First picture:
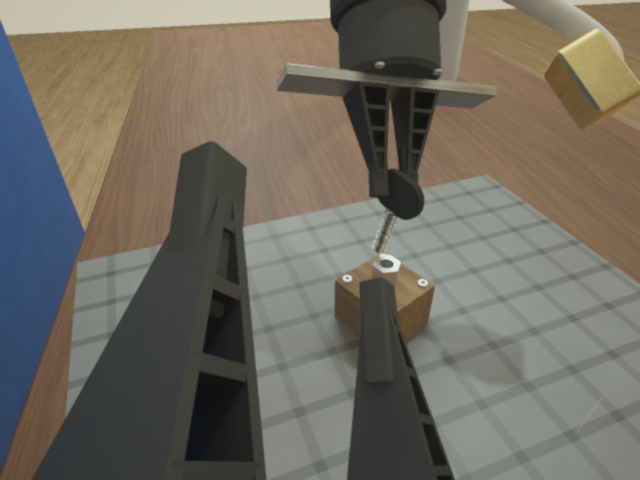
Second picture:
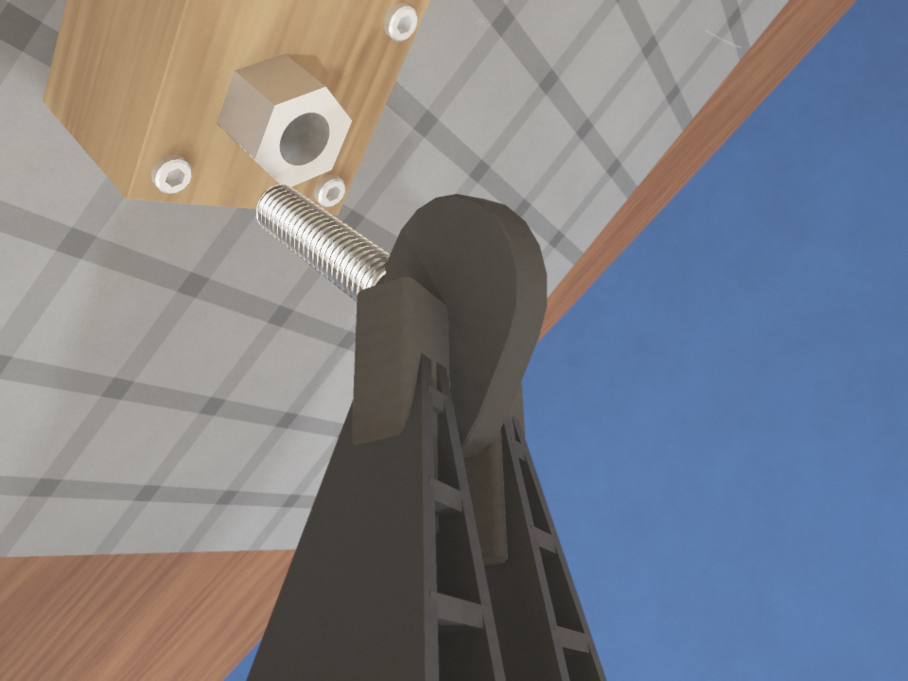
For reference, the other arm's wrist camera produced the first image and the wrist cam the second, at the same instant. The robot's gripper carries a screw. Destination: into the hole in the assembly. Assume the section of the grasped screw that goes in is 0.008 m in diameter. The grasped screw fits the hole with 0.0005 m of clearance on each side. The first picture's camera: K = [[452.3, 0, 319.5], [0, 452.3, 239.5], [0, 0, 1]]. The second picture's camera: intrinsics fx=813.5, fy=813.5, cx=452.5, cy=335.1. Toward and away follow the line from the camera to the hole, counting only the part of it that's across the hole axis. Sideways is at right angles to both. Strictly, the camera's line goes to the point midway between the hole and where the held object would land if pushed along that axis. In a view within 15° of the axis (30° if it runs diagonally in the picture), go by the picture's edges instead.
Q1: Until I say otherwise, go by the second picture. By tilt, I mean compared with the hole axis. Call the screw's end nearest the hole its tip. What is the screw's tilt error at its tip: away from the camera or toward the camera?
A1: The tip is off by 11° away from the camera.
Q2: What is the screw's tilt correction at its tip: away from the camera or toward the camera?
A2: The tip needs 11° toward the camera.
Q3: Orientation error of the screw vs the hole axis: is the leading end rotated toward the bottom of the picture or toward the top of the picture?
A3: Down
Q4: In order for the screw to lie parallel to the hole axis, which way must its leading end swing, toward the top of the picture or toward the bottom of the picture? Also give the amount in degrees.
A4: Up, 5 deg
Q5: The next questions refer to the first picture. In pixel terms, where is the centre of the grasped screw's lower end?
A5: (377, 249)
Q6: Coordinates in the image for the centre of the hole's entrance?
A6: (386, 263)
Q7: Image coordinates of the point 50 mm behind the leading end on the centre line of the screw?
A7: (403, 183)
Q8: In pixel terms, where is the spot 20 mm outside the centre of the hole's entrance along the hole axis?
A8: (389, 237)
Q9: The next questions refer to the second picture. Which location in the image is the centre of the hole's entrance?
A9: (305, 139)
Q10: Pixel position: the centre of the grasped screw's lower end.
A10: (277, 207)
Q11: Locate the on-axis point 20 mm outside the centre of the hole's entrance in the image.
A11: (382, 207)
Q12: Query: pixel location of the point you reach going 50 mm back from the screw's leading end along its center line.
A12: (485, 360)
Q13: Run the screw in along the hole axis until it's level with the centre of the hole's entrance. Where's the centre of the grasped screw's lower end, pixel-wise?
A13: (267, 197)
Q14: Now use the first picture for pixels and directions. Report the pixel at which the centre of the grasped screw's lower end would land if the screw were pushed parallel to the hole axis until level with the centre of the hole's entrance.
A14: (377, 253)
